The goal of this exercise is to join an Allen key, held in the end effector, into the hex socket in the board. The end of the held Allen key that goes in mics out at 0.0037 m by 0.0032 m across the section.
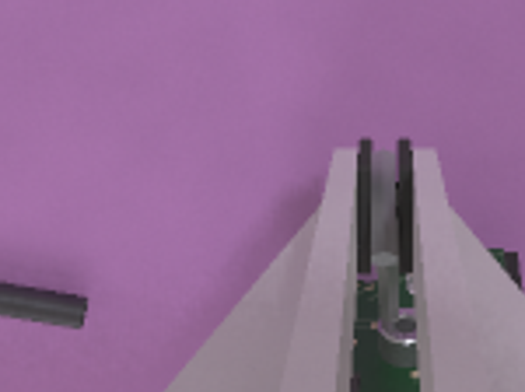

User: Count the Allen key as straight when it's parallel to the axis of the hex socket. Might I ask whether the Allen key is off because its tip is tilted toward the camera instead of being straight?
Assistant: No

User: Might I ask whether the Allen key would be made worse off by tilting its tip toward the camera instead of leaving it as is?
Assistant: No

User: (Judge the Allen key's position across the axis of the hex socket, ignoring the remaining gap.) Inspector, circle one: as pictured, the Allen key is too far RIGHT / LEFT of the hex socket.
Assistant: Left

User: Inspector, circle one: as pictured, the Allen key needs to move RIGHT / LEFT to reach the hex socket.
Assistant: Right
